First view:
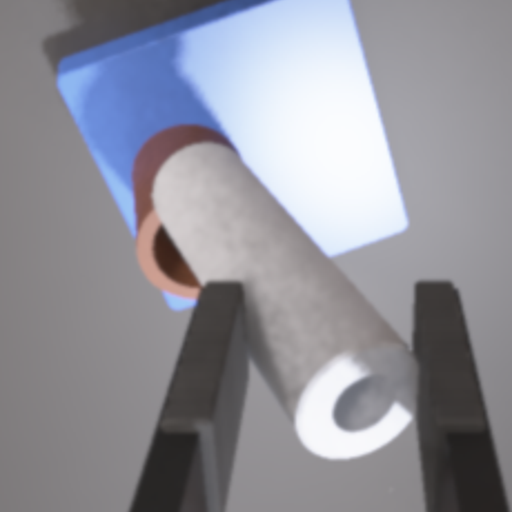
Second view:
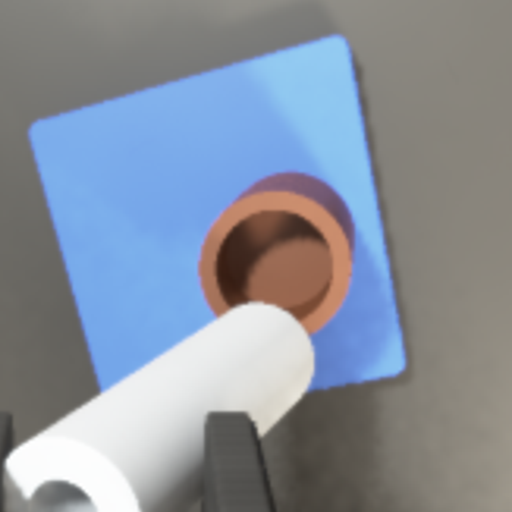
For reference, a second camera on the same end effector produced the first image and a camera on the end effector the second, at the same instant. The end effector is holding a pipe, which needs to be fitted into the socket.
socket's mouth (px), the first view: (202, 247)
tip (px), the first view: (202, 191)
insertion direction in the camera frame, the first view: [-0.22, -0.60, 0.77]
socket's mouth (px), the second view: (273, 269)
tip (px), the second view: (259, 358)
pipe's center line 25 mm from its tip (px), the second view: (211, 397)
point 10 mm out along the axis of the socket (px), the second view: (268, 280)
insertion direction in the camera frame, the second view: [0.22, -0.37, 0.90]
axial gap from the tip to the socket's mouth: 4 mm
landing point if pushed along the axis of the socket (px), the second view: (261, 353)
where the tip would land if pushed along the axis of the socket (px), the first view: (201, 182)

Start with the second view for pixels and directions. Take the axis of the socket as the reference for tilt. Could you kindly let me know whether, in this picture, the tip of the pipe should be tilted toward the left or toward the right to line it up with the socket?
The tip should be tilted toward the left.

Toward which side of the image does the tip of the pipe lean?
Right

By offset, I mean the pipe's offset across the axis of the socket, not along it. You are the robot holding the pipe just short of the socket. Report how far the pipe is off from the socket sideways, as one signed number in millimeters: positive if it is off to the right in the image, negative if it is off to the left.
-1 mm

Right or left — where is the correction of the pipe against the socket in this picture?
Right

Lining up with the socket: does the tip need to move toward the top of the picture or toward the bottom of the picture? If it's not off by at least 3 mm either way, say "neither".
up

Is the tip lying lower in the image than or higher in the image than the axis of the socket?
lower
